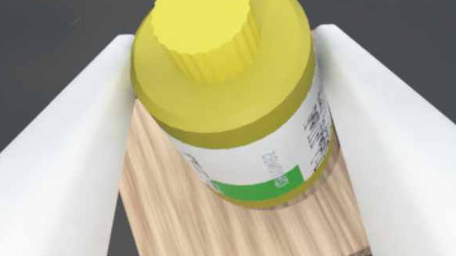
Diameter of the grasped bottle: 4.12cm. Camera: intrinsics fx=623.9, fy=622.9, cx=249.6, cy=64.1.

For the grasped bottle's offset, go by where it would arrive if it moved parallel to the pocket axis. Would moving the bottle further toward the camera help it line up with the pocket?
No

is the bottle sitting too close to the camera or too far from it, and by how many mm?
too close to the camera, 2.7 mm

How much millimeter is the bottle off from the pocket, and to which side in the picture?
0.8 mm to the left

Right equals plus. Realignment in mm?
0.8 mm

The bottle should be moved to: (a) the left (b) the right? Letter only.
b

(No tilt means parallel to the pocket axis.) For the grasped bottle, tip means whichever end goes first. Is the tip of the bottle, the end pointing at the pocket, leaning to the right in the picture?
Yes
